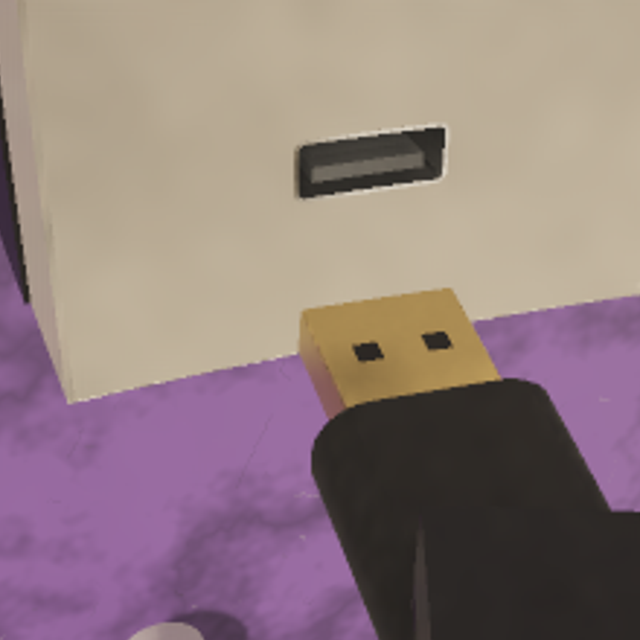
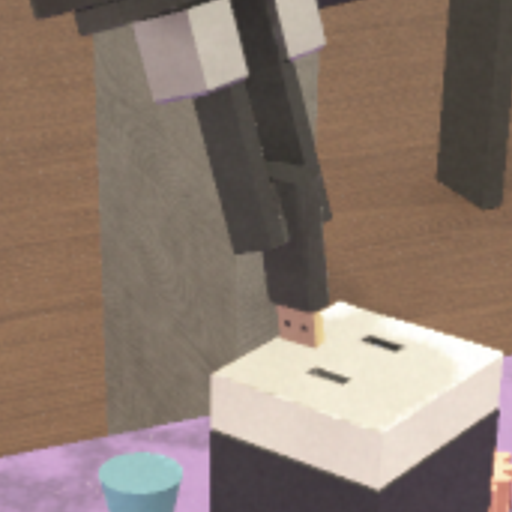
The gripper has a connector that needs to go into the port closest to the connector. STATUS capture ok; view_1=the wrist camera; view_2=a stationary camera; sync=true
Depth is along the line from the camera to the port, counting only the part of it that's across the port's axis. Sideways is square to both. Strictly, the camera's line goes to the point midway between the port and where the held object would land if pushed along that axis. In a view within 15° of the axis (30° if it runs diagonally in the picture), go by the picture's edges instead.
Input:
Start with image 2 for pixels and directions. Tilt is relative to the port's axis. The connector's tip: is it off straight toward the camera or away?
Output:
Away, by 6°.
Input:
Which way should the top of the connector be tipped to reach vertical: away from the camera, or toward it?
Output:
away
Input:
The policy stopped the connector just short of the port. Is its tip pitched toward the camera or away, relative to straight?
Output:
Its tip is pitched away from the camera.
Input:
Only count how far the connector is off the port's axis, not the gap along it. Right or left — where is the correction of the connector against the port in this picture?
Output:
Right
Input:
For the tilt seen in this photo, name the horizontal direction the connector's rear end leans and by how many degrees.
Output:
Left, 7°
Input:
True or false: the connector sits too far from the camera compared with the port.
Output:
False
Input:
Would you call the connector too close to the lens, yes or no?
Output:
Yes
